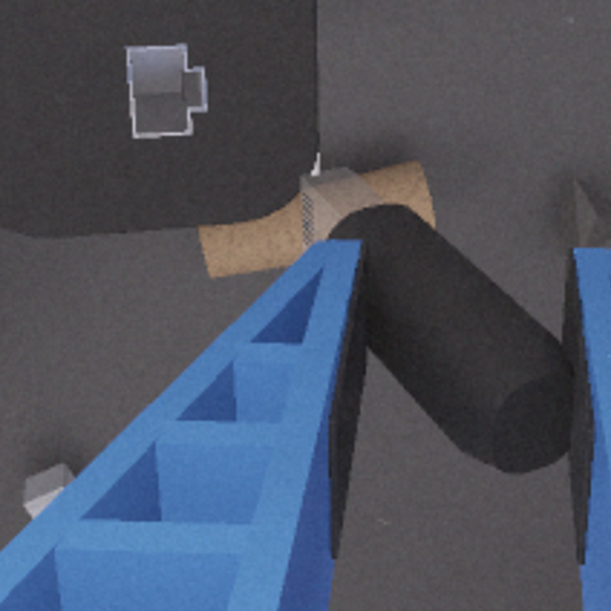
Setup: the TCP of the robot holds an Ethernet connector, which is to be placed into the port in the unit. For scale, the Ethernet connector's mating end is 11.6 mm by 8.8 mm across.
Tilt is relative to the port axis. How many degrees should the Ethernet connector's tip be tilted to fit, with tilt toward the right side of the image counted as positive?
15°
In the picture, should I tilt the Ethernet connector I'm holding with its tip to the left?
No
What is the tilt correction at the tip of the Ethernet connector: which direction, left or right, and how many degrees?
Right, 15°
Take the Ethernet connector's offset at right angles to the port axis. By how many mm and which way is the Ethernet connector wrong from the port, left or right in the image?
17.3 mm right
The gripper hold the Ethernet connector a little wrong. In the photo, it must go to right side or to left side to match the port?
Left side
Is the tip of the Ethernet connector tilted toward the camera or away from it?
toward
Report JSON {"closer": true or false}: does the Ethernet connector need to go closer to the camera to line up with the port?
{"closer": true}
